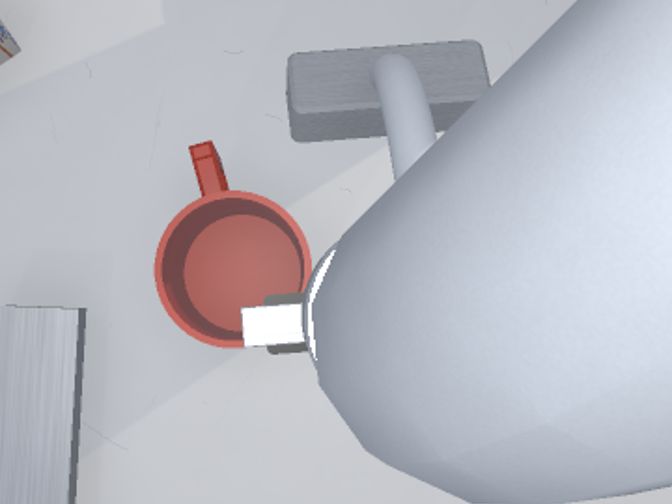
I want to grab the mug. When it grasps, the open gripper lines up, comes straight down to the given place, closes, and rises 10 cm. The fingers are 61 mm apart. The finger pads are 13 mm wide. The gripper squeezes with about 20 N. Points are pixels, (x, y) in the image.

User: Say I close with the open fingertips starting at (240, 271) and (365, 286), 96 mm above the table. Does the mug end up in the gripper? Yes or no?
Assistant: Yes
